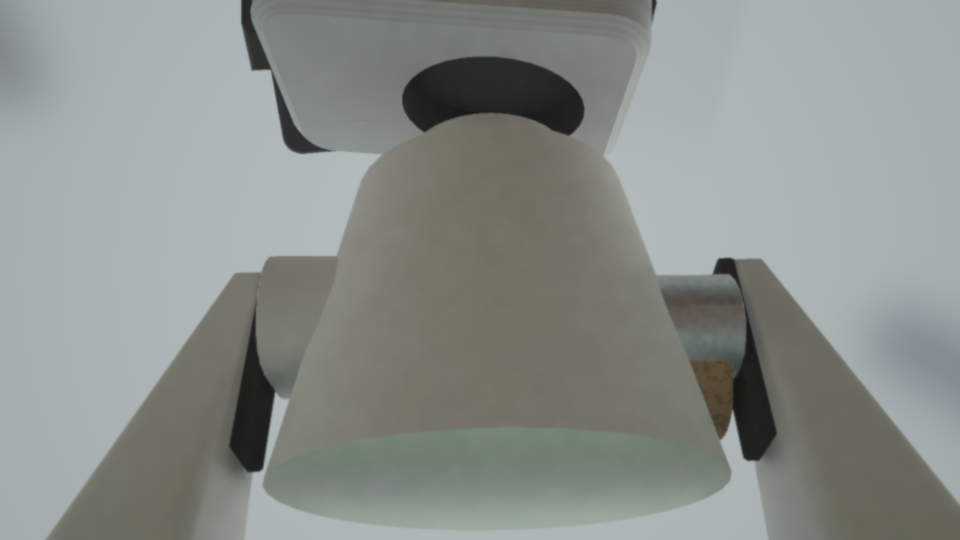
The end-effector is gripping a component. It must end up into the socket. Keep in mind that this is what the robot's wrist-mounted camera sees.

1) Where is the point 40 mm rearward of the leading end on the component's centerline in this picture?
(495, 436)
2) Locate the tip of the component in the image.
(488, 163)
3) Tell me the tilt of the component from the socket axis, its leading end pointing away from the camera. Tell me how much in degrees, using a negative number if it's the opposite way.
8
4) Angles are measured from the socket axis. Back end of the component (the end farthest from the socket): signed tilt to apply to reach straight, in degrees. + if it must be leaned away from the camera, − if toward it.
8°
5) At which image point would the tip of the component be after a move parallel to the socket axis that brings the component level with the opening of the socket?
(492, 117)
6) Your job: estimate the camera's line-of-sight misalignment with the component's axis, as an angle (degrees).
55°
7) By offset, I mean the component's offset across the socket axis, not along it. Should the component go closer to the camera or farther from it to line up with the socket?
Closer
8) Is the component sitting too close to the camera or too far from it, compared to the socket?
Too far
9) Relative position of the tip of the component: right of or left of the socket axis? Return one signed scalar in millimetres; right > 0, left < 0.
0.0
